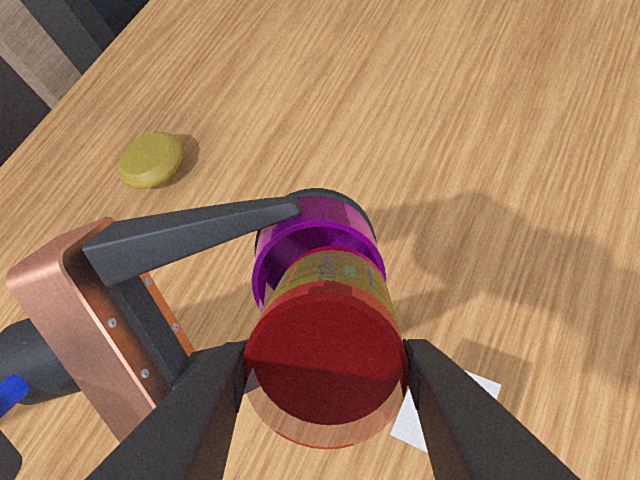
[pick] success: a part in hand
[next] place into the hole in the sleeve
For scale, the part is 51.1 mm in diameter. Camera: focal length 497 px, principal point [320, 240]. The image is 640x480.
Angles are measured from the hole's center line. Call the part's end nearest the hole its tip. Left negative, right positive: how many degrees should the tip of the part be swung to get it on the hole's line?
-4.6°
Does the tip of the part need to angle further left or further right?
Further left
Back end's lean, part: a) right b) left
b
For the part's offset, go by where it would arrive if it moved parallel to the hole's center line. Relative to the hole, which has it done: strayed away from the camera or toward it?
away
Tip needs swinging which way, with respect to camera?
Toward the camera.
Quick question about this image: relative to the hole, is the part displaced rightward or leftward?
It's displaced rightward.
